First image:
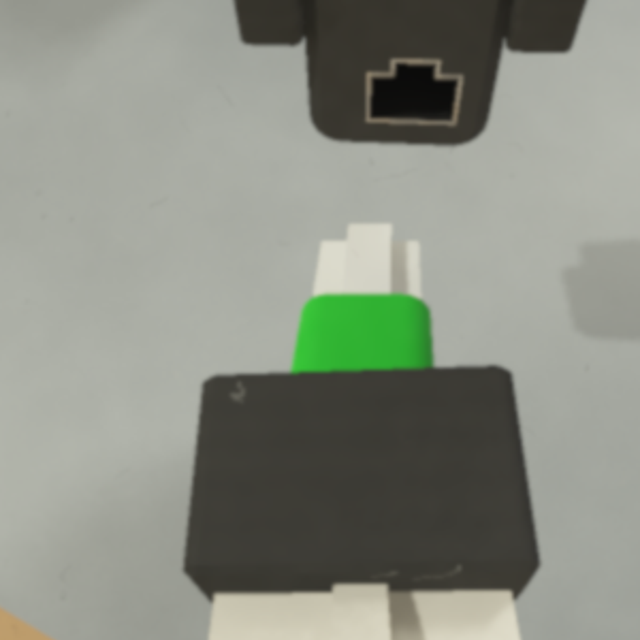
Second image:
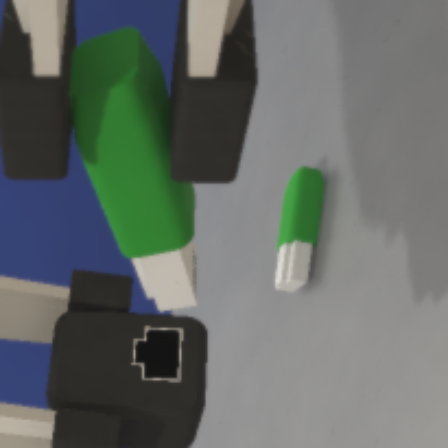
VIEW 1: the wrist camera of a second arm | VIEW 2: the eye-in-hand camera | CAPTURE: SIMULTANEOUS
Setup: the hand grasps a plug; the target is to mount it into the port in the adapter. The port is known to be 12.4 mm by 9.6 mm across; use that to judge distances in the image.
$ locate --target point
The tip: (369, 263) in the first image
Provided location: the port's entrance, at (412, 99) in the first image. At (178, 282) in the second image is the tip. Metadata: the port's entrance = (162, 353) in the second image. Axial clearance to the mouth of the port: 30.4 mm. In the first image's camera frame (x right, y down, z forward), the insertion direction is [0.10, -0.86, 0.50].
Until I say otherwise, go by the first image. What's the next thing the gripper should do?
Tilt the plug's rear end 19 degrees farther from the camera, pivoting on its tip. Twist it 2 degrees clockwise, as seen from its rear end. Shift the plug 4 mm right. Then guide it straight in.
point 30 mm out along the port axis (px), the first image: (404, 260)
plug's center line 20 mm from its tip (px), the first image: (364, 366)
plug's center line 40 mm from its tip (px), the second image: (112, 88)
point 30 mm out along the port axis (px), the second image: (177, 264)
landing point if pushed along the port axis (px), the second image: (163, 370)
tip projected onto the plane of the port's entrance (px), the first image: (383, 100)
